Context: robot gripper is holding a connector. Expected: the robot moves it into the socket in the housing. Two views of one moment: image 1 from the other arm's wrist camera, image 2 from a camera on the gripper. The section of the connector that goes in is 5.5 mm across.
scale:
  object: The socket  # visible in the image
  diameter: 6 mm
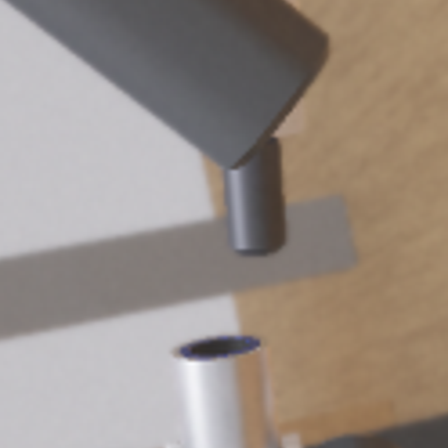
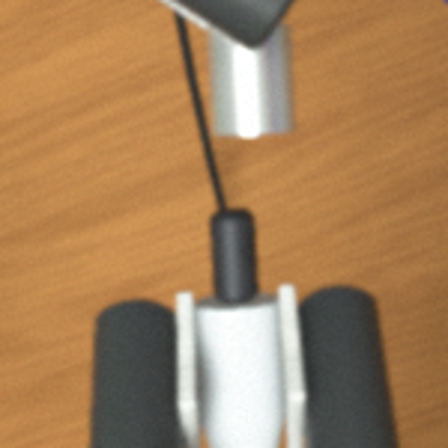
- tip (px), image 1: [258, 252]
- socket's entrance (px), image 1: [219, 347]
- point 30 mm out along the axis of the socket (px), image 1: [182, 27]
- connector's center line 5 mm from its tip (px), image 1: [254, 198]
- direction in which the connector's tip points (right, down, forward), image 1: [0.07, 0.97, 0.23]
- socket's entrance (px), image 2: [254, 132]
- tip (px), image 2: [231, 209]
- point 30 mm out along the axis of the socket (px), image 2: [269, 389]
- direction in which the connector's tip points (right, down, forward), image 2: [-0.04, -0.99, -0.11]
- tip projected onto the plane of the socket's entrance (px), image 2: [227, 132]
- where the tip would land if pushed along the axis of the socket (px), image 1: [269, 349]

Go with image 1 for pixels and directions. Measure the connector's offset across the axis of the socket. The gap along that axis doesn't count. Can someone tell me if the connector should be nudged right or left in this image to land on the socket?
It should be nudged left.

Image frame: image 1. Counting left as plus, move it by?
4.6 mm

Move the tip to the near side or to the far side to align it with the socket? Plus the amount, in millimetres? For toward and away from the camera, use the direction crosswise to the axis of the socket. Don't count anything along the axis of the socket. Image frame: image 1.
far side, 2.9 mm

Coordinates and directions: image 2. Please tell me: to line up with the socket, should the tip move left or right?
right

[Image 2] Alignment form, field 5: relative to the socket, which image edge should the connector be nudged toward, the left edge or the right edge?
Right edge
